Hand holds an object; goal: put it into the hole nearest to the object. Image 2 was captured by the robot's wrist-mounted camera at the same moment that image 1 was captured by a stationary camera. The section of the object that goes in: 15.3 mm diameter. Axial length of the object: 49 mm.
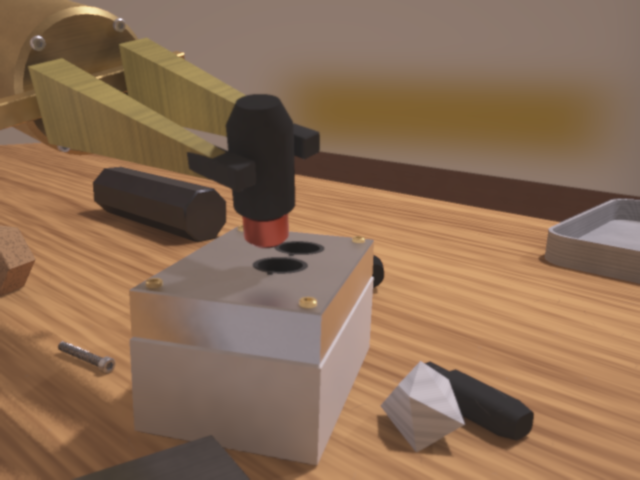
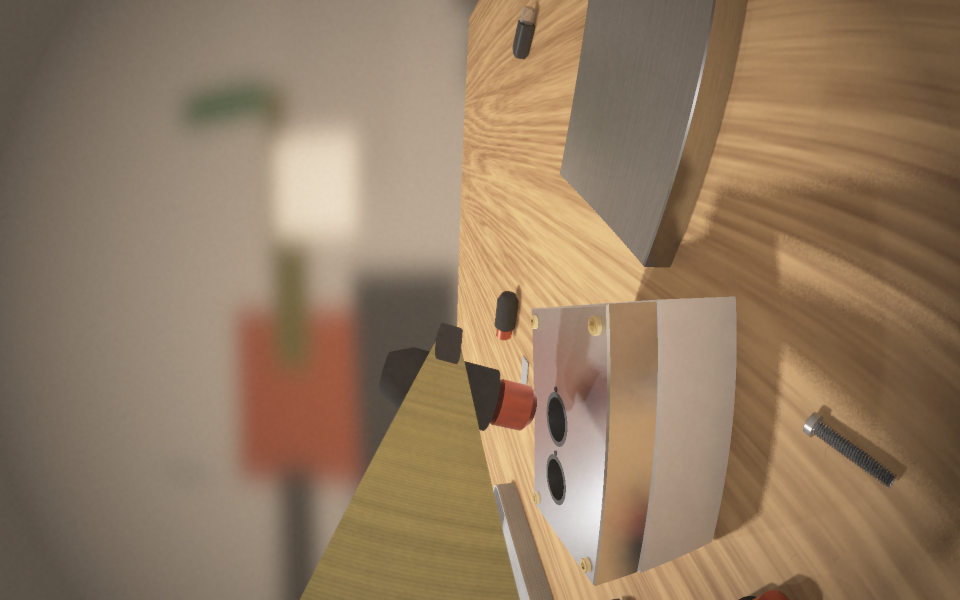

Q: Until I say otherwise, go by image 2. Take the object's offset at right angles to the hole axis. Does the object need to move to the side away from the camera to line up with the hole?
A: Yes
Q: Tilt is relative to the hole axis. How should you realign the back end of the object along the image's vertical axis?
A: Tilt it down
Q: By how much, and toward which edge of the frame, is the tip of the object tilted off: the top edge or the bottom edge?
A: 18° toward the bottom edge
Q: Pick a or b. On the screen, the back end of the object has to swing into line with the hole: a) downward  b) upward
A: a
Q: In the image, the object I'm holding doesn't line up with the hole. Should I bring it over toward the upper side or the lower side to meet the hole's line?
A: lower
